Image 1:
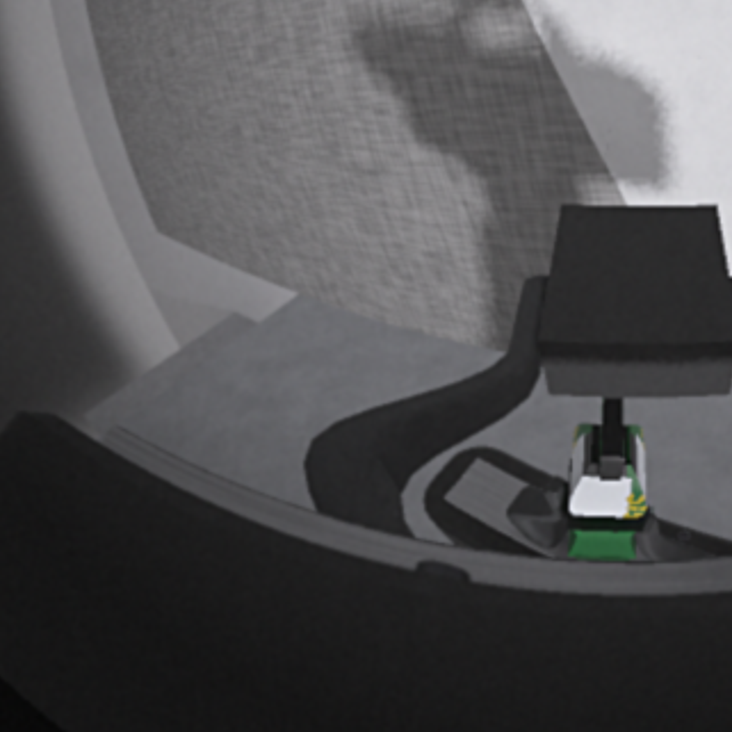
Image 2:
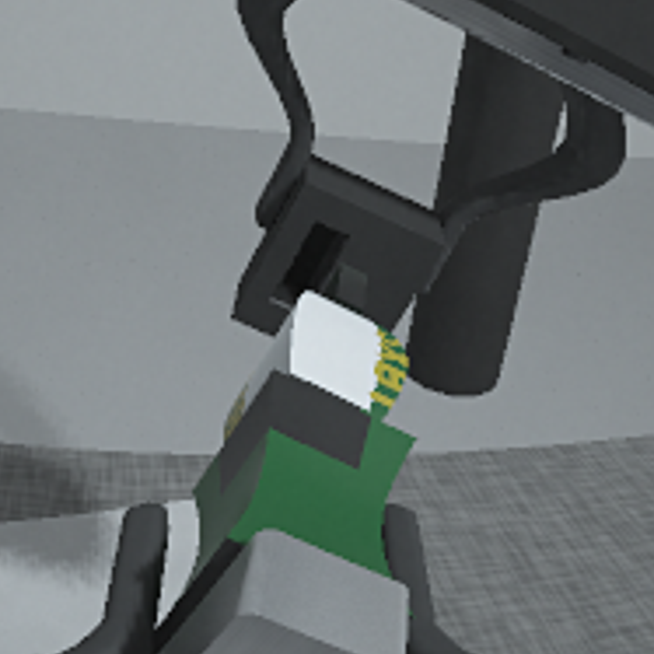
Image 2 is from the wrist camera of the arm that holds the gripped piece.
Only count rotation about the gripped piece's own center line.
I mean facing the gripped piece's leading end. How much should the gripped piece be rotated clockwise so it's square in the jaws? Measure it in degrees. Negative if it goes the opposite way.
26.9
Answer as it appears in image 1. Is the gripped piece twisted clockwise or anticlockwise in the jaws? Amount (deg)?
26.9° anticlockwise
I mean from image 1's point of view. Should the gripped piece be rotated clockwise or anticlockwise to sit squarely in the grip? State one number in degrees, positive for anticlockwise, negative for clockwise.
-26.9
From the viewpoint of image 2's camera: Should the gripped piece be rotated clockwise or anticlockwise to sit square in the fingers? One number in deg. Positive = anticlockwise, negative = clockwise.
26.9
